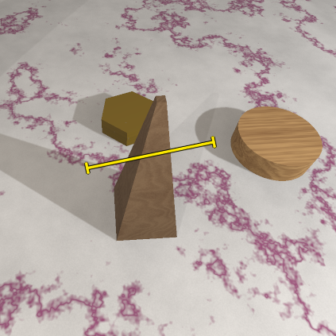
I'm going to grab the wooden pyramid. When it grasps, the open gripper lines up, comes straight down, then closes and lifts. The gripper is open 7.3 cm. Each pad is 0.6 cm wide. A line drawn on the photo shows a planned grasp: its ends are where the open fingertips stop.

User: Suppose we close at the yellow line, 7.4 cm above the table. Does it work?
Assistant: Yes
